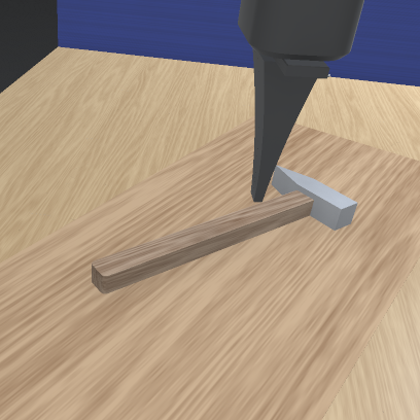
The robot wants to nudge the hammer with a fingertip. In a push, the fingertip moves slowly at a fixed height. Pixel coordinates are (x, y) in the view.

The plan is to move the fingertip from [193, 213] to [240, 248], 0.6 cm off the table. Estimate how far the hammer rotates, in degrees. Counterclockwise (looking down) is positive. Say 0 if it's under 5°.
20
